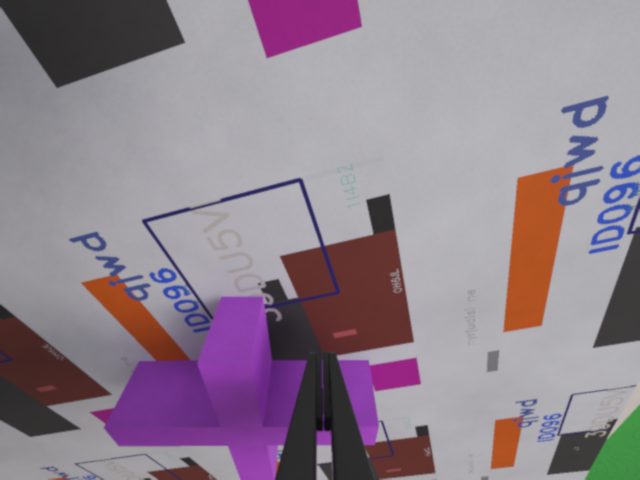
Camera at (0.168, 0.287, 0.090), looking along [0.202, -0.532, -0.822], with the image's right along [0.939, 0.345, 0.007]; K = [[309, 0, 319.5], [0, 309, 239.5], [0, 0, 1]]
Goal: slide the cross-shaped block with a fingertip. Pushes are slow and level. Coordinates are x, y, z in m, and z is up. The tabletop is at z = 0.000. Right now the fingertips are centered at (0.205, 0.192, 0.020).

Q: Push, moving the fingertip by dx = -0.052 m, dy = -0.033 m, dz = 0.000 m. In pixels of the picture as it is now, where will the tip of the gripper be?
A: (169, 379)

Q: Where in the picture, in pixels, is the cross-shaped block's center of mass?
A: (251, 400)

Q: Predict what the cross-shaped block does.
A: It slides, and turns counterclockwise by about 40° (seen from above).
